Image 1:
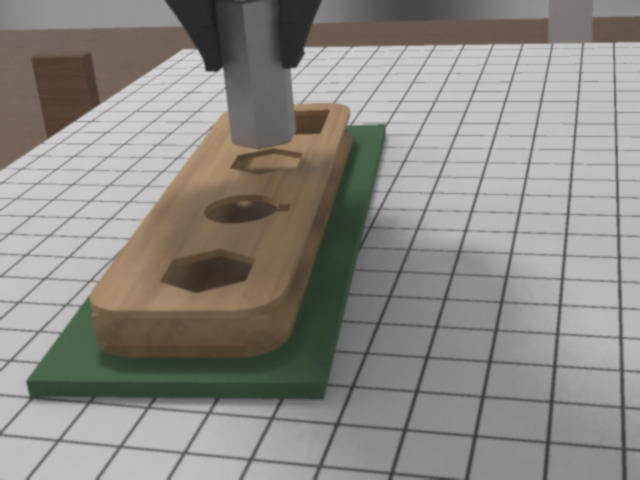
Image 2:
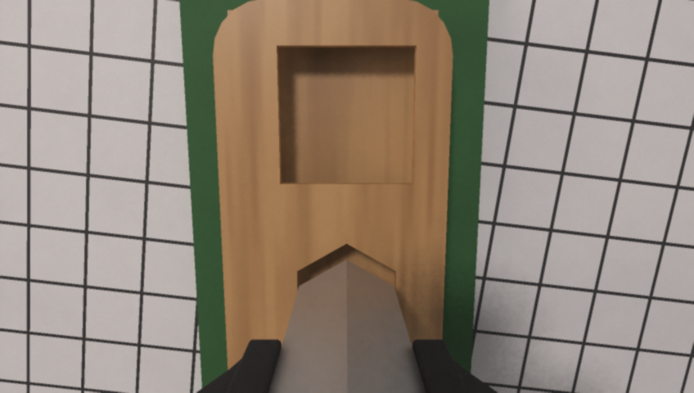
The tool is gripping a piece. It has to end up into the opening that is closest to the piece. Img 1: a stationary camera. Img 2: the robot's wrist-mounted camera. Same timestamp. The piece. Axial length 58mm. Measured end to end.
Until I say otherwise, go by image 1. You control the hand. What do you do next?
It's lined up and straight, so slide it straight in.
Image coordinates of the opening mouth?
[266, 160]
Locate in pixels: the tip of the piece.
[264, 138]
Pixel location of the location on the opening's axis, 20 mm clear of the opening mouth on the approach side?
[261, 113]
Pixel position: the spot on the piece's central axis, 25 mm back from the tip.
[258, 78]
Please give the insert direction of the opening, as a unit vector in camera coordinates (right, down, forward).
[0.08, 0.91, 0.41]
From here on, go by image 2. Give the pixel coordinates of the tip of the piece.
[346, 310]
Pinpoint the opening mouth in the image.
[346, 298]
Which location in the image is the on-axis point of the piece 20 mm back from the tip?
[346, 349]
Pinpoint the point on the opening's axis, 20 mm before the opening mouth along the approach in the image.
[346, 332]
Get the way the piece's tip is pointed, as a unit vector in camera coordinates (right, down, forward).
[0.00, -0.16, 0.99]
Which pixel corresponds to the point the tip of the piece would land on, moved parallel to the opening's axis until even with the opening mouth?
[346, 296]
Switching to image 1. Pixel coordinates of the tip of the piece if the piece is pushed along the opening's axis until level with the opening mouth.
[266, 160]
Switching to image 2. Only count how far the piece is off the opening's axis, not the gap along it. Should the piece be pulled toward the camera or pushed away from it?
pushed
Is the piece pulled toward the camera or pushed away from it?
pulled
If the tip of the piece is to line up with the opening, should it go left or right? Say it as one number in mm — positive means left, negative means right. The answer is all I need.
0
